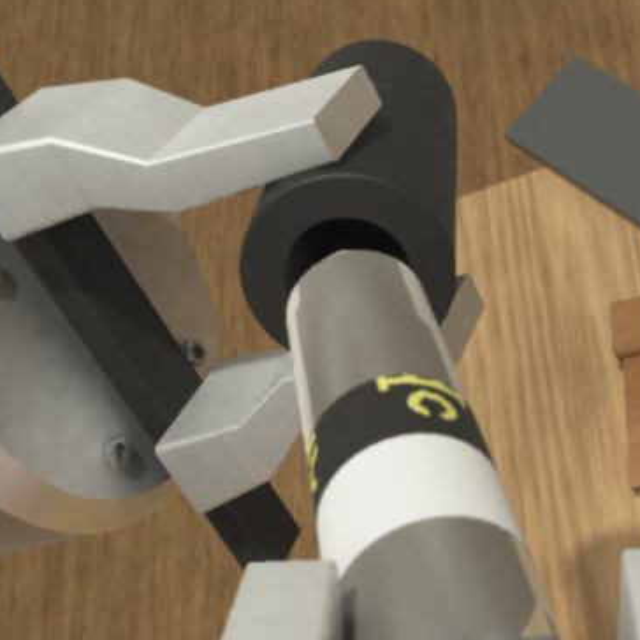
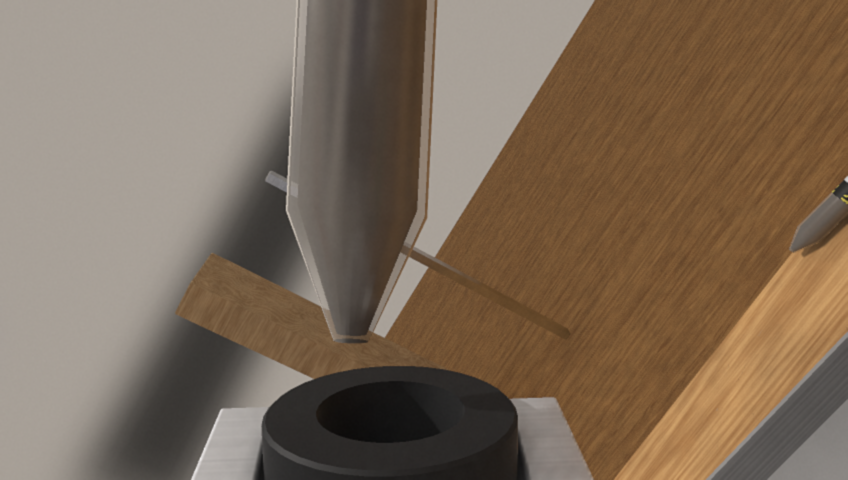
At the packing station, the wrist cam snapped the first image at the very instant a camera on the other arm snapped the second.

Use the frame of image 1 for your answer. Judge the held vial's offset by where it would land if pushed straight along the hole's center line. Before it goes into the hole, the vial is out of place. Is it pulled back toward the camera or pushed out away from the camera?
Pulled back
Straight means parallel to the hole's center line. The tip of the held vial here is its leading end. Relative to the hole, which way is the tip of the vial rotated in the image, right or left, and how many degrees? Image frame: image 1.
Left, 11 degrees
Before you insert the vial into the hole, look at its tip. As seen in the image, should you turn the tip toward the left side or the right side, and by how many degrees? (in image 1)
The right side, 11 degrees
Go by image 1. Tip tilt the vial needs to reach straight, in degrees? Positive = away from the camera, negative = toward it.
-3°
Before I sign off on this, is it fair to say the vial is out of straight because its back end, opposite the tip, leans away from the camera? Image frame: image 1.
No
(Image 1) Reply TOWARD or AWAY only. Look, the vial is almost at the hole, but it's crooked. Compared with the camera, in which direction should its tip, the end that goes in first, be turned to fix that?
TOWARD
